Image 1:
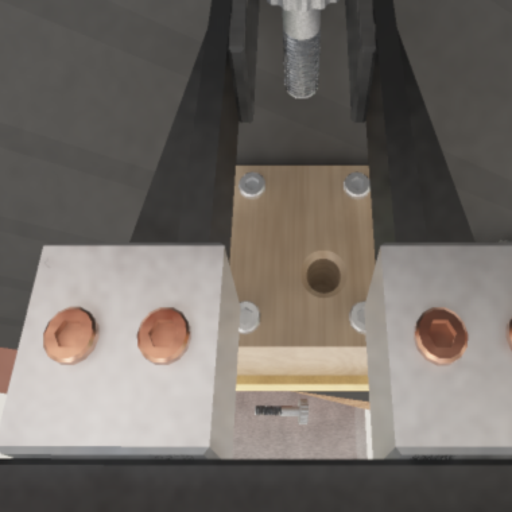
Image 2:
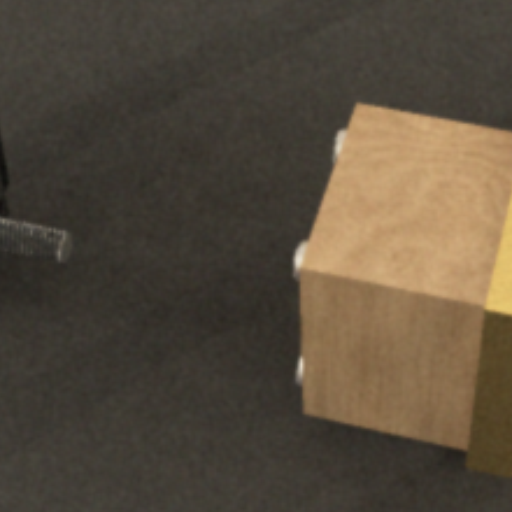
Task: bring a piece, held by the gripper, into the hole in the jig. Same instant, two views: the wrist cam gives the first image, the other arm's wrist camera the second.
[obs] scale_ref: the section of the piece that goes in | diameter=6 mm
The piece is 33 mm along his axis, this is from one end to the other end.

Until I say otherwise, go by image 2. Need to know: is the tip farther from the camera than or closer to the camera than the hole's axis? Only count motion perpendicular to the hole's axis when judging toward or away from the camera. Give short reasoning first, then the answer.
Image 2: tip at (66, 248), hole at (336, 220)
Image 1: tip at (301, 84), hole at (323, 273)
Let g be the gap along the axis, d the offset away from image 2's camera, and s the offset downward in image 2
s ≈ 14.0 mm
In image 2 it looks 46.4 mm out along the axis: 0.99 g - 0.16 d = 46.4
In image 1 it looks 30.4 mm out along the axis: 0.3 g + 0.81 d + 0.5 s = 30.4
Solving: g = 48.6 mm, d = 10.9 mm
Final answer: farther
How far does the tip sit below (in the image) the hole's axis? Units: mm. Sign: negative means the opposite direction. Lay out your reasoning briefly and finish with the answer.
Tip at (66, 248), hole at (336, 220)
Gap along the axis ≈ 48.6 mm
Pushed straight in, it lands at (329, 303)
Its miss has a component of 82.7 px down in the image
Scale that way ≈ 5.9 px/mm
Offset = 82.7 / 5.9 = 14.0 mm
Final answer: 14.0
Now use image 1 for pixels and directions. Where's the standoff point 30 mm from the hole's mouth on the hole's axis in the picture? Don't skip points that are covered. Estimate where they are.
(328, 220)
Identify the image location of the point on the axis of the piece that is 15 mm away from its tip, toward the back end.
(301, 32)
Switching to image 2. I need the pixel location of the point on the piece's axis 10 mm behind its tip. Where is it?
(14, 237)
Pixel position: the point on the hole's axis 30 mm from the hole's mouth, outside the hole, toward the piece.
(166, 186)
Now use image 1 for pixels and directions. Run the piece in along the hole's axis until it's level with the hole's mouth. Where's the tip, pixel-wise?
(301, 199)
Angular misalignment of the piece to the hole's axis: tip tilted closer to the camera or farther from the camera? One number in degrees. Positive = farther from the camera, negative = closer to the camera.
0
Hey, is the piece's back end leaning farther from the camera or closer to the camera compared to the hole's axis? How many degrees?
0°
